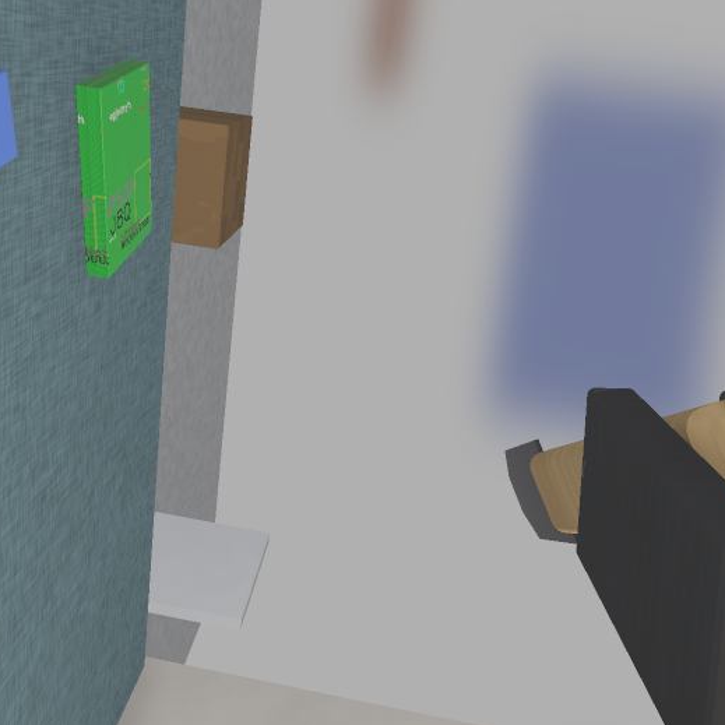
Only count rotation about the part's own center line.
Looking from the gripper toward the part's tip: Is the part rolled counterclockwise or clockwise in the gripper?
Counterclockwise
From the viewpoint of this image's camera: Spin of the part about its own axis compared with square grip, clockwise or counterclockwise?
Counterclockwise
